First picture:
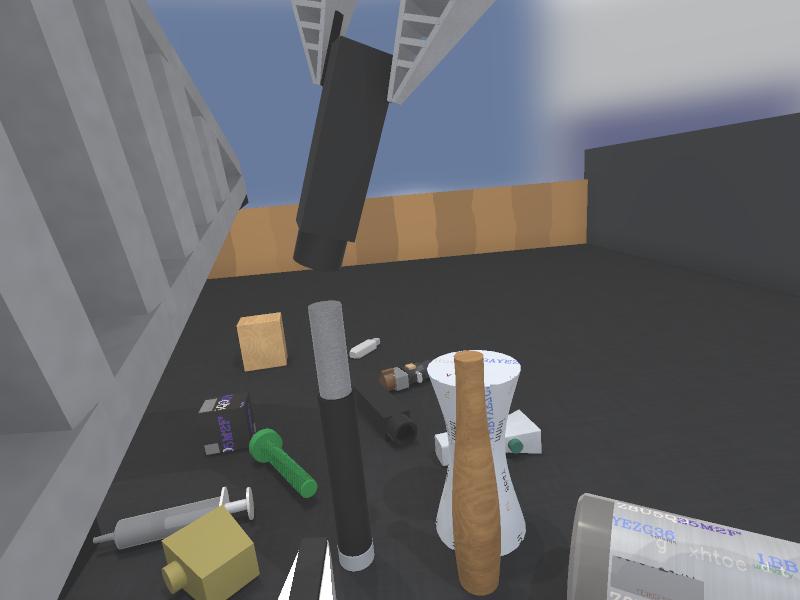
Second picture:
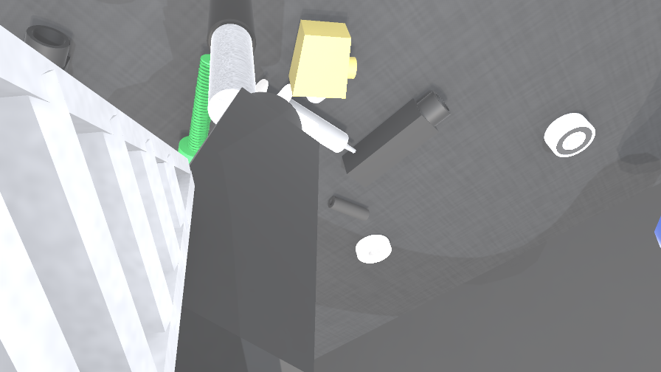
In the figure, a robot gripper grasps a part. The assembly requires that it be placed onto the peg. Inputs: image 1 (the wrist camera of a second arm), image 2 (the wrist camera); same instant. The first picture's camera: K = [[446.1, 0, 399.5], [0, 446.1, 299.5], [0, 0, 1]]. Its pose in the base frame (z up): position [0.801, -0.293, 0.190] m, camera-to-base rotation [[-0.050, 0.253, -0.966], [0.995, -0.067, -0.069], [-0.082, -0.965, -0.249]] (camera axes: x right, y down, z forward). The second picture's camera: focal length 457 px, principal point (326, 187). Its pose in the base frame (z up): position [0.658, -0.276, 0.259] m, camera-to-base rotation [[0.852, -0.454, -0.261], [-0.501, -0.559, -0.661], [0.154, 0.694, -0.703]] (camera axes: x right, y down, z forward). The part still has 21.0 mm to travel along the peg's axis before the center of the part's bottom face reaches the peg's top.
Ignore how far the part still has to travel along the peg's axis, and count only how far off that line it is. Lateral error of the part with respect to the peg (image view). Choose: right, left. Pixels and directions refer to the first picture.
Left
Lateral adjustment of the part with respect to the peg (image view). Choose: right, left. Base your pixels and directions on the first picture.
Right
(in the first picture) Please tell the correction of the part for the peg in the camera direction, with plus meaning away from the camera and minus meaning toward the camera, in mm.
+11.6 mm
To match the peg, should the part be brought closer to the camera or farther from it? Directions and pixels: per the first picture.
Farther
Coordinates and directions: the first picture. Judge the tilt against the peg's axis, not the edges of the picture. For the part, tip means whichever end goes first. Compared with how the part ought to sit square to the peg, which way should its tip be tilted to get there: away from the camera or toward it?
Toward it
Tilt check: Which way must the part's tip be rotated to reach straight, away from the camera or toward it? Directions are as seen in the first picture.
The tip must be rotated 7.5° toward the camera.
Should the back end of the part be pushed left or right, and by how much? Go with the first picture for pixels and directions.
Left, 19.0°
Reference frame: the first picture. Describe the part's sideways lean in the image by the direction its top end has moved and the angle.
Right, 19.0°
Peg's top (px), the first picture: (324, 304)
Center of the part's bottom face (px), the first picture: (317, 263)
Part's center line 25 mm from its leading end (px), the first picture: (330, 204)
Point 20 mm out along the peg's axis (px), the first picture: (319, 261)
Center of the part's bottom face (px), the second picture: (263, 129)
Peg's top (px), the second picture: (233, 110)
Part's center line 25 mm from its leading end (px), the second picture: (250, 167)
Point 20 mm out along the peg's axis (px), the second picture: (233, 152)
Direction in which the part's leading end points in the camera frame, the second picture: [-0.01, -0.44, 0.90]
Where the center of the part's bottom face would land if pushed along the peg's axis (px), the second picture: (259, 86)
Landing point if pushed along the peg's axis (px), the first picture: (323, 311)
